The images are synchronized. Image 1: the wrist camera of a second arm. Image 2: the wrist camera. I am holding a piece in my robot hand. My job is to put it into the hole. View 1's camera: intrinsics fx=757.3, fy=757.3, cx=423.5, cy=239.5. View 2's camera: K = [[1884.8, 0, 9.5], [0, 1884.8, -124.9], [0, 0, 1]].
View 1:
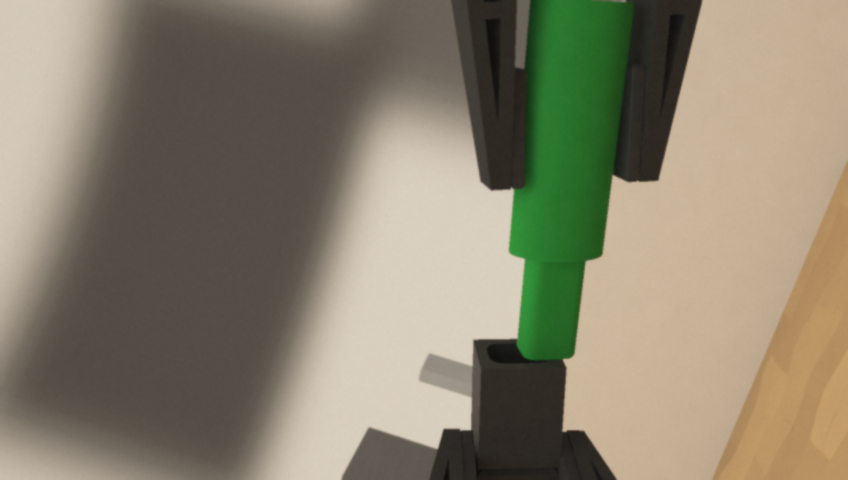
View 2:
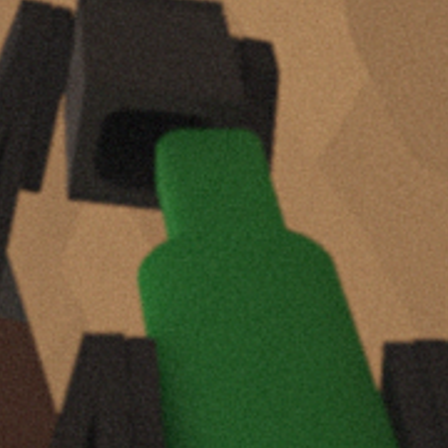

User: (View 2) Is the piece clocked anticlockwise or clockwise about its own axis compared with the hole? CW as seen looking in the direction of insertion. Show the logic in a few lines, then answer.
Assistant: Across its tip, its midline runs from (158, 162) to (257, 160)
Matched to the hole, that would run from (158, 156) to (256, 166)
So it's rolled about 7° anticlockwise
Answer: anticlockwise
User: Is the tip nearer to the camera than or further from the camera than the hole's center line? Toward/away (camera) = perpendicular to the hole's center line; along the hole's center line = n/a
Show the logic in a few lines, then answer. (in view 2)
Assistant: View 2: tip at (207, 161), hole at (155, 151)
View 1: tip at (545, 351), hole at (518, 353)
Let g be the gap along the axis, d the offset away from view 2's camera, and s the offset to the right in view 2
s ≈ 4.5 mm
In view 2 it looks 1.4 mm out along the axis: 0.47 g + 0.88 d - 0.02 s = 1.4
In view 1 it looks 0.6 mm out along the axis: 0.9 g - 0.38 d + 0.2 s = 0.6
Solving: g = 0.3 mm, d = 1.5 mm
Answer: further
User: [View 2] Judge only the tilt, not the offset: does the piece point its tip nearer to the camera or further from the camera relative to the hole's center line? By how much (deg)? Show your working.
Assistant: If it were straight, the piece would be seen about 29° from end-on
It's seen about 31° from end-on
Its tail end leans 31 - 29 = 2° further from the camera, so its tip points nearer to the camera
Answer: nearer, 2 deg
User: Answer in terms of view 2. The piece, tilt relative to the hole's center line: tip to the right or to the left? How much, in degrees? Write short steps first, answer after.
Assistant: Tip at (207, 161)
30 mm back along its center line: (257, 360)
If it were straight, that would be at (242, 352)
The difference has a component of 13.9 px to the right
At about 13.34 px/mm, that's 13.9 / 13.34 = 1.0 mm
Its tail end leans asin(1.0 / 30) = 2° that way, so its tip points to the left
Answer: left, 2 deg
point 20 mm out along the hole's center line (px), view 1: (522, 244)
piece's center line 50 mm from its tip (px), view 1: (576, 60)
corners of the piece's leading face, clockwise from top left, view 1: (515, 343), (563, 342), (576, 358), (526, 360)
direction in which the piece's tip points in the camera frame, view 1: [-0.05, 0.95, 0.31]
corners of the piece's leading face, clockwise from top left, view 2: (159, 130), (259, 128), (255, 192), (157, 193)
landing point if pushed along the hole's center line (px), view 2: (207, 159)
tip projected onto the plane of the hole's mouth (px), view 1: (545, 353)
